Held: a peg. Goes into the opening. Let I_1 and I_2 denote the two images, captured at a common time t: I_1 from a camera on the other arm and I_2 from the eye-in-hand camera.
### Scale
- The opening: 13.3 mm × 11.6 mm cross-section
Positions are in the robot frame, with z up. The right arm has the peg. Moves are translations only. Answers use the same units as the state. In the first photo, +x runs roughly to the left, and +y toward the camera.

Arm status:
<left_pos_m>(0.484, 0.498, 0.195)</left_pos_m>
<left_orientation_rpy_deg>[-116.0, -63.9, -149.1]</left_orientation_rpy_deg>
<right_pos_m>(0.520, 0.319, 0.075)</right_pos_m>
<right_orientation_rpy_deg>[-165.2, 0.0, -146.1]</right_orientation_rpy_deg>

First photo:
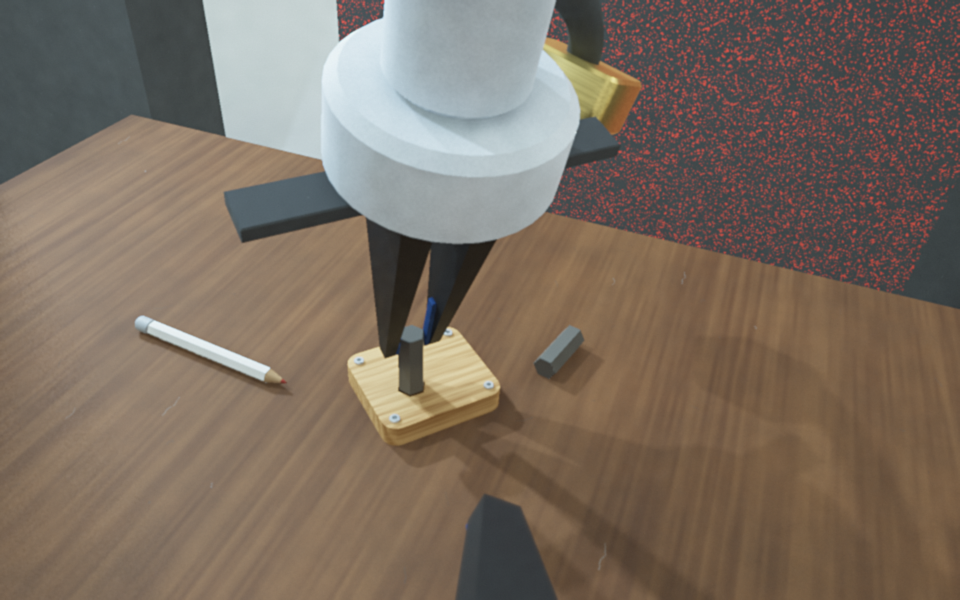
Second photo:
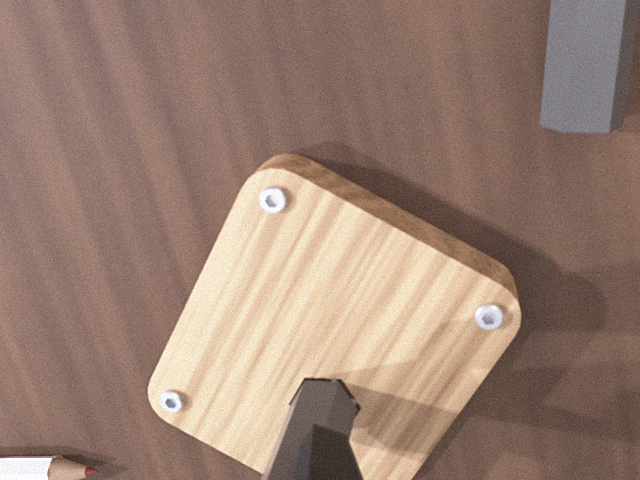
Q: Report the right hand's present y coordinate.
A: 0.319

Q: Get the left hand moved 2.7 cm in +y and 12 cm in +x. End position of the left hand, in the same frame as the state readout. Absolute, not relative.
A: (0.604, 0.525, 0.195)

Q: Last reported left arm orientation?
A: [-116.0, -63.9, -149.1]

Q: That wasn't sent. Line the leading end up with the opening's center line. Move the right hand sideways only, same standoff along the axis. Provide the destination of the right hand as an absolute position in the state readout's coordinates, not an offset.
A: (0.520, 0.319, 0.075)
